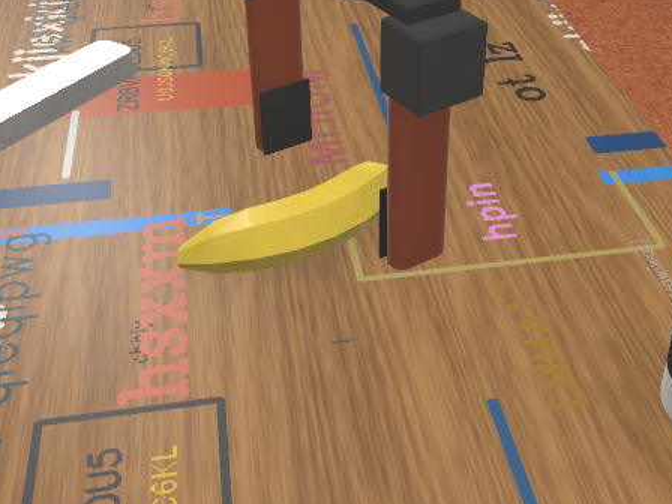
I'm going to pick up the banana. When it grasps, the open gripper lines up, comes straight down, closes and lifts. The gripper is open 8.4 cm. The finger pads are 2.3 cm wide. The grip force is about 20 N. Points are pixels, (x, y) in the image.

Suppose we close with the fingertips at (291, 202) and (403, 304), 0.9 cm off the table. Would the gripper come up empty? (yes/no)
no
